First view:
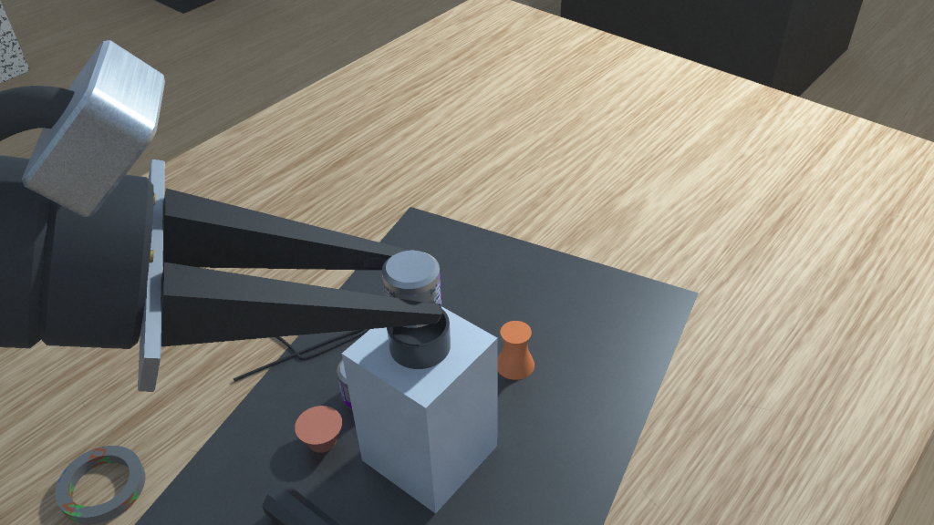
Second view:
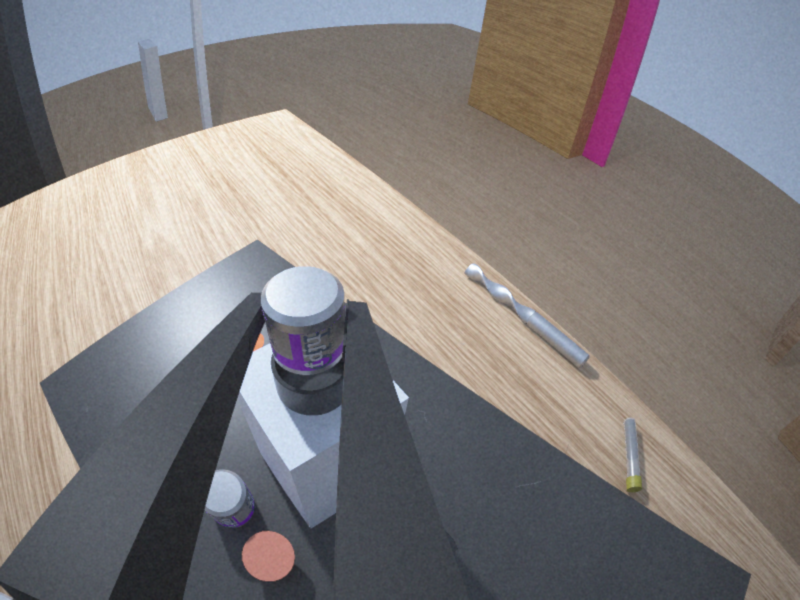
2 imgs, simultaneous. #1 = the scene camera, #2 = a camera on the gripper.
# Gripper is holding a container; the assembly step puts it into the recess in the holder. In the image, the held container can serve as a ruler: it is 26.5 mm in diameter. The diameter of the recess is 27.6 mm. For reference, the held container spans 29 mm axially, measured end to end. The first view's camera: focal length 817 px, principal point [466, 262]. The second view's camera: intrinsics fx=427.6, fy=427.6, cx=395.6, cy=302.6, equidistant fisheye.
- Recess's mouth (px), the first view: [418, 323]
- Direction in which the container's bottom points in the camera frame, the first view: [0.01, 0.76, 0.66]
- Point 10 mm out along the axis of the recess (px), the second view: [309, 342]
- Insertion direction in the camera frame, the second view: [-0.09, 0.69, 0.72]
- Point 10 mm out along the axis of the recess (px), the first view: [416, 309]
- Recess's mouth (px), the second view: [310, 359]
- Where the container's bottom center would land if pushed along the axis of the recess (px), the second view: [310, 362]
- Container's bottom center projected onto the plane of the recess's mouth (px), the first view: [415, 324]
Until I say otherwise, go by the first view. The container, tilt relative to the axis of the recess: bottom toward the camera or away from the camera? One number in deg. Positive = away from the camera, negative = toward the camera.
-1
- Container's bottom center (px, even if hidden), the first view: [414, 311]
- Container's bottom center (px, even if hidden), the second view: [308, 347]
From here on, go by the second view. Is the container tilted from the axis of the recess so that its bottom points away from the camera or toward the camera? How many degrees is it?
Toward, 1°
